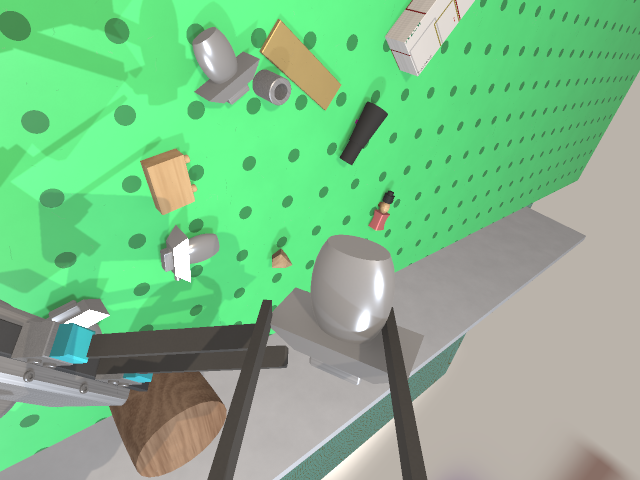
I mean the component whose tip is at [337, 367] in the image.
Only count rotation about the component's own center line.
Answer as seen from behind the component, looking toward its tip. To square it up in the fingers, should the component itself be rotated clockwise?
No

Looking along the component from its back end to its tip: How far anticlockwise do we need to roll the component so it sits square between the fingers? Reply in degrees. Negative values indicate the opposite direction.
23

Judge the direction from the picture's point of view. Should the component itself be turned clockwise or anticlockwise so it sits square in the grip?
Anticlockwise
